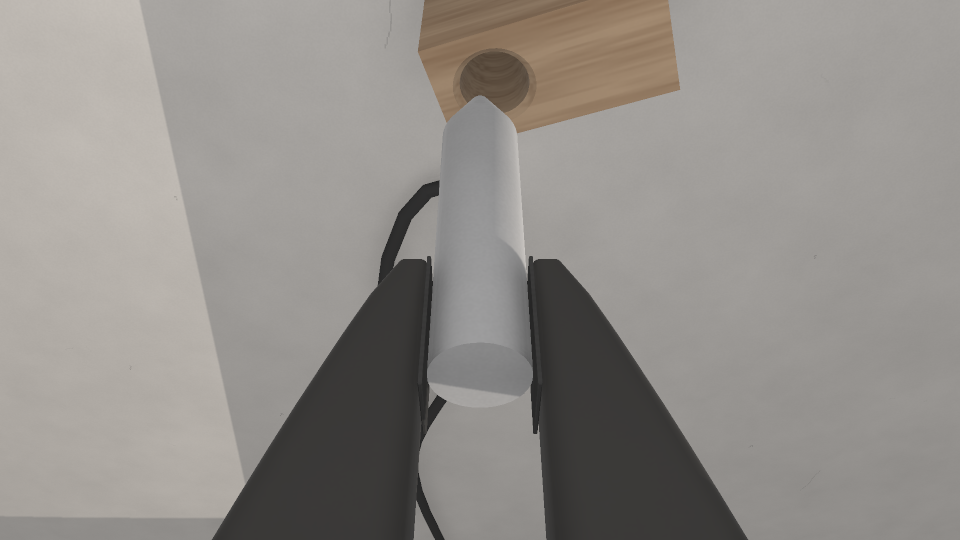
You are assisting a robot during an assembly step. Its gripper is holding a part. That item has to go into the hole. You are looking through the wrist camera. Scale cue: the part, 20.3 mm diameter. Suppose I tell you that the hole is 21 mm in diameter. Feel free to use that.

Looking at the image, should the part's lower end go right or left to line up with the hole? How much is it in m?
0.0044 m right
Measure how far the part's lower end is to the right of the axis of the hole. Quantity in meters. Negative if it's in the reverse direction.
-0.0044
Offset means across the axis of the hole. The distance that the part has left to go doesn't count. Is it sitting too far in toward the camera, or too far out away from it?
Too far out away from it
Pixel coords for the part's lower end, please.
[479, 103]
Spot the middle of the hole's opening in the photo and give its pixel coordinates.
[494, 87]
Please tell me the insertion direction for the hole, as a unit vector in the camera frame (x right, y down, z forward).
[0.00, -0.70, 0.72]
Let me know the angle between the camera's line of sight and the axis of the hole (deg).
29.8
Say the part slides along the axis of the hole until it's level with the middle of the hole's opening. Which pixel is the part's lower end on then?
[479, 89]
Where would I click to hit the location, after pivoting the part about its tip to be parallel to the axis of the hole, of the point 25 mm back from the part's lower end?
[479, 153]
